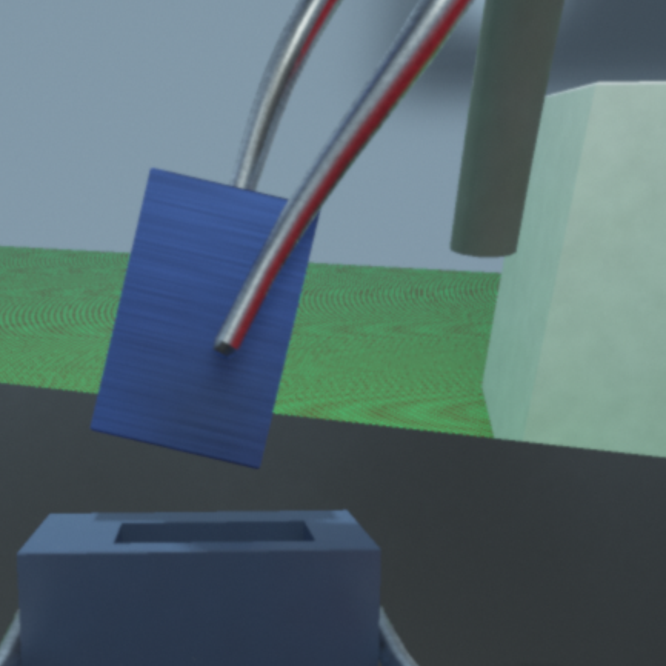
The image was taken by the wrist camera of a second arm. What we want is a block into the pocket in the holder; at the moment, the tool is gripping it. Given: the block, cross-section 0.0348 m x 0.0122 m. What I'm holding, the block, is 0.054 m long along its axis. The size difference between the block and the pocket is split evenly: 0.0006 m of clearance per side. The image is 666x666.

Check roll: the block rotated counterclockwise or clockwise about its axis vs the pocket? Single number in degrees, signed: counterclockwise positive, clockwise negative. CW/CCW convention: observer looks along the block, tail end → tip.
-2
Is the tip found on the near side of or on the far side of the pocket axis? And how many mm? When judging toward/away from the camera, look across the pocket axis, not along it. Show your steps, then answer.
Tip at (176, 448), pocket at (213, 531)
Gap along the axis ≈ 13.3 mm
Pushed straight in, it lands at (176, 510)
Its miss has a component of 21.7 px to the far side
Scale that way ≈ 1.34 px/mm
Offset = 21.7 / 1.34 = 16.2 mm
Answer: Far side, 16.2 mm
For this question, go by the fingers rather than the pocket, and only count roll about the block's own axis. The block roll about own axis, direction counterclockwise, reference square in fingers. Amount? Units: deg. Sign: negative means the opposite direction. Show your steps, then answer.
Across its tip, its midline runs from (96, 429) to (255, 466)
Square in the fingers, that would run from (100, 433) to (243, 461)
So it's rolled about 29° clockwise
Answer: -29
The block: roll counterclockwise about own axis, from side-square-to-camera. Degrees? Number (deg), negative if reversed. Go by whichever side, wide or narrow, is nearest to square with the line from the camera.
-2
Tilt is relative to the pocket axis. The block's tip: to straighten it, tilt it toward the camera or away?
Away, by 6°.
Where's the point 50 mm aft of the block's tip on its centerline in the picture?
(230, 213)
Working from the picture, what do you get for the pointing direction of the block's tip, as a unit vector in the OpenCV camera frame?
[-0.23, 0.97, 0.02]
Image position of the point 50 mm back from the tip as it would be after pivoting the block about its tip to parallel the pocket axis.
(172, 200)
